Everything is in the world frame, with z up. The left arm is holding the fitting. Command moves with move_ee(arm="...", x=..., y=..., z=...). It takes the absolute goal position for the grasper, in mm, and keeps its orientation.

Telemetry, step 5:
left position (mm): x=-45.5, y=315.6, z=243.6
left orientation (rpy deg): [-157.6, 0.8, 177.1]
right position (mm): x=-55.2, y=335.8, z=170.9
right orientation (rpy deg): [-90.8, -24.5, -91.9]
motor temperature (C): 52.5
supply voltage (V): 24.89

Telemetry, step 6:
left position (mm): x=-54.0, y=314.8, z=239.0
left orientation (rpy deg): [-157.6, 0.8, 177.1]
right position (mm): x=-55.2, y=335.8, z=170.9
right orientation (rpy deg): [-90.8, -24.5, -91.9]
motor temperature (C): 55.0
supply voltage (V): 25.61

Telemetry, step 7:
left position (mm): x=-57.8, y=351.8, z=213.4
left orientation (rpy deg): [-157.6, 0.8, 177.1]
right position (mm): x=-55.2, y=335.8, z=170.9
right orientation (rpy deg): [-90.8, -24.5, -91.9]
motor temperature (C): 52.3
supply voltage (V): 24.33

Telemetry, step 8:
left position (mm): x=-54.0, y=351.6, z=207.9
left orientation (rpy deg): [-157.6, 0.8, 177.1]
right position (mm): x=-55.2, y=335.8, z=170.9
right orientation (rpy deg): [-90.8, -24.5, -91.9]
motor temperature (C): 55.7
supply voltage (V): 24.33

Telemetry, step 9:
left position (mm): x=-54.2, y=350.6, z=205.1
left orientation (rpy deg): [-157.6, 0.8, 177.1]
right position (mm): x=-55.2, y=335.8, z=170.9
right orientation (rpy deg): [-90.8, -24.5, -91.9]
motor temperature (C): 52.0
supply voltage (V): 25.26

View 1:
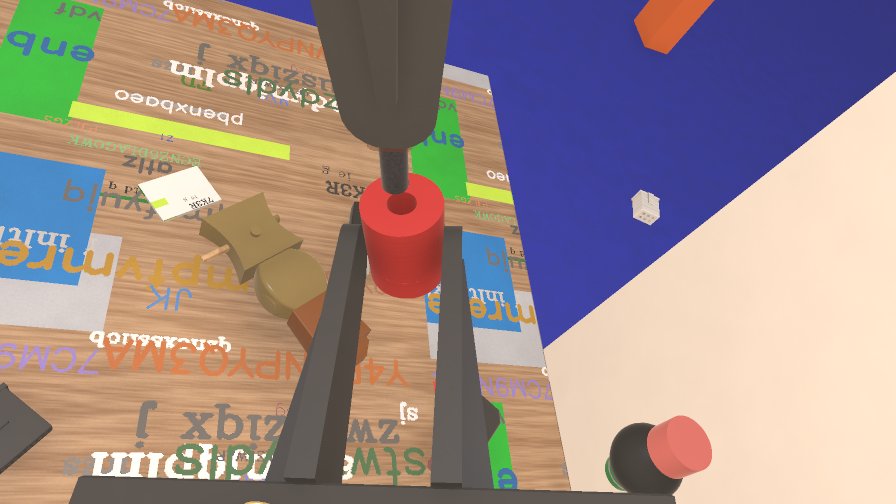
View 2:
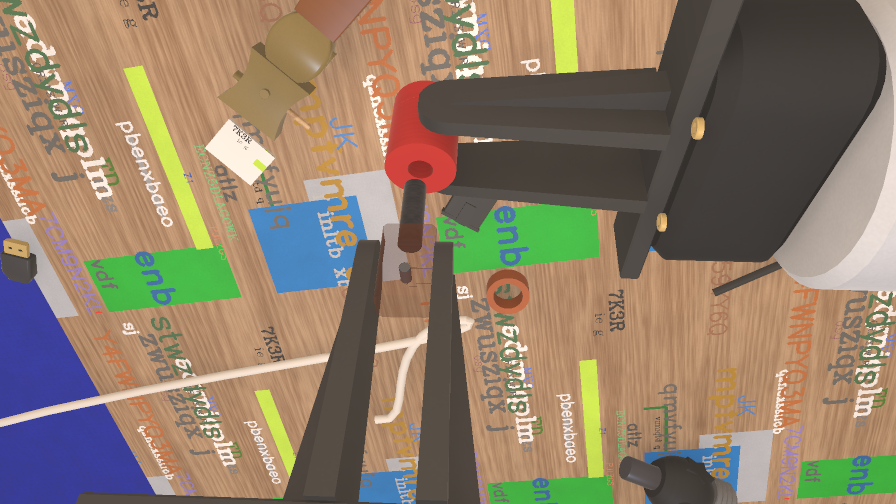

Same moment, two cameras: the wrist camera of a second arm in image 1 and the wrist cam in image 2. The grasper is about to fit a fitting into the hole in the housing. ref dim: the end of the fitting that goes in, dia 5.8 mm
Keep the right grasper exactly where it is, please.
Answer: move_ee(arm="right", x=-55.2, y=335.8, z=170.9)
